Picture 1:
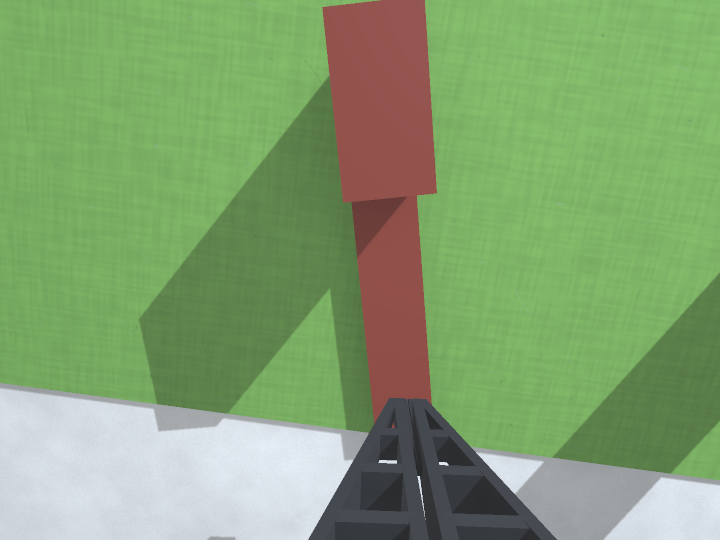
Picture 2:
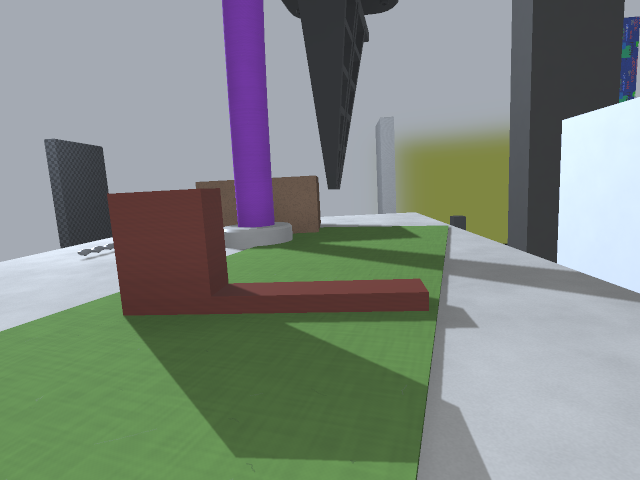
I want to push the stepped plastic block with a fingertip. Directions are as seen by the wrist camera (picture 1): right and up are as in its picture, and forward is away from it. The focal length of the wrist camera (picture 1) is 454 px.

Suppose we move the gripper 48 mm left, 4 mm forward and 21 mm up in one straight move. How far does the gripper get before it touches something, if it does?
All the way

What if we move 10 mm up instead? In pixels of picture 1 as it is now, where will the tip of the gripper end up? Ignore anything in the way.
(407, 374)

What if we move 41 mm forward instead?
(397, 374)
